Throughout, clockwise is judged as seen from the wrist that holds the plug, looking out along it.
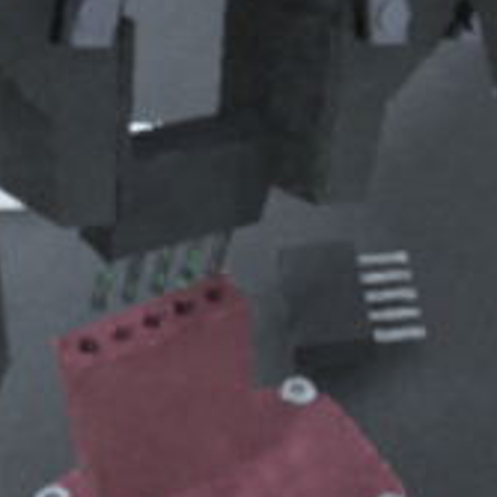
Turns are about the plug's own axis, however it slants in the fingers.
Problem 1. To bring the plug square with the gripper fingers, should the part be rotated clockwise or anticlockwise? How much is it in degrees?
clockwise, 11°

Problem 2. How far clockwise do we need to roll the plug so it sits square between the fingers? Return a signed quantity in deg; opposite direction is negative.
11

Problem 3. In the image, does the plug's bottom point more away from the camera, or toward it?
away
